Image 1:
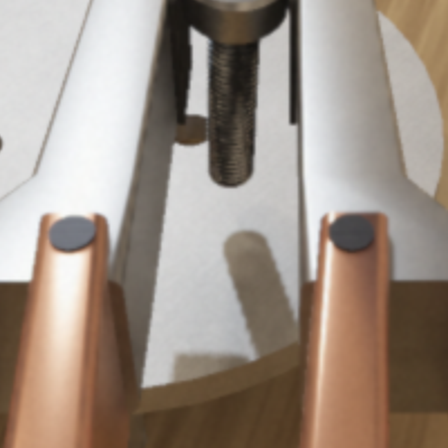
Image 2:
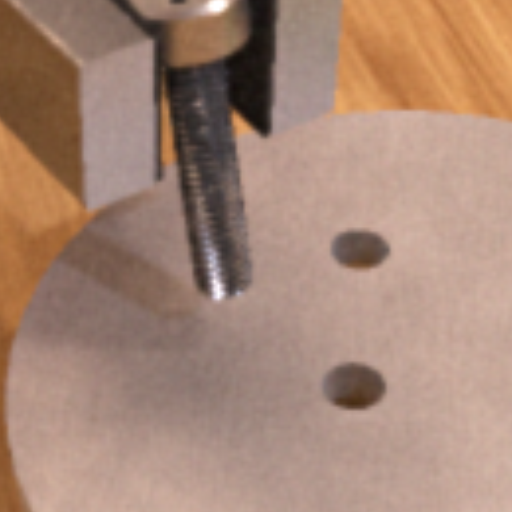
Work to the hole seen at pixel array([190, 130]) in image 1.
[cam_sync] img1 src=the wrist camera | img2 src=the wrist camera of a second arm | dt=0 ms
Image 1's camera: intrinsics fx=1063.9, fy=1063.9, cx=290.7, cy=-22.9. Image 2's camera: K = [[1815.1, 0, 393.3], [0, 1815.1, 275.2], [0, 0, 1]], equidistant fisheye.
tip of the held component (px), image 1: (230, 170)
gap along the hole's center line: 9.0 mm
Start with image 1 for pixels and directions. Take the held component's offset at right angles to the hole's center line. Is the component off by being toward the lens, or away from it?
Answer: Toward the lens, 19.1 mm.
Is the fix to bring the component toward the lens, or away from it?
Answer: Away from the lens, 19.1 mm.
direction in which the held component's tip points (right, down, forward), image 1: [-0.06, 0.72, 0.69]
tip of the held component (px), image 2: (224, 282)
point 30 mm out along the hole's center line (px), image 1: (182, 2)
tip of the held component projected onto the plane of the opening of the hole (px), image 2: (225, 330)
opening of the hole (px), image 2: (353, 386)
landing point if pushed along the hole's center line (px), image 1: (231, 206)
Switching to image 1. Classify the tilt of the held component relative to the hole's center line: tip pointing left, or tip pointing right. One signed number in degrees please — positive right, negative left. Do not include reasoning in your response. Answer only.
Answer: -2
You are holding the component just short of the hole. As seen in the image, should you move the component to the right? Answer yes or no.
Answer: No
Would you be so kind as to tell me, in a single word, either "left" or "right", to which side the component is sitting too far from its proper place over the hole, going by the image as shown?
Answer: right
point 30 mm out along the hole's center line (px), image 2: (363, 216)
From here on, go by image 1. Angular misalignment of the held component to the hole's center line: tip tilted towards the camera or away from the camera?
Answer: away
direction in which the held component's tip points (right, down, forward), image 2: [0.05, 0.77, 0.63]
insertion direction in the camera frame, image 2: [-0.06, 0.73, 0.68]
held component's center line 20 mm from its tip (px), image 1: (232, 92)
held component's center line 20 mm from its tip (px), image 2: (206, 160)
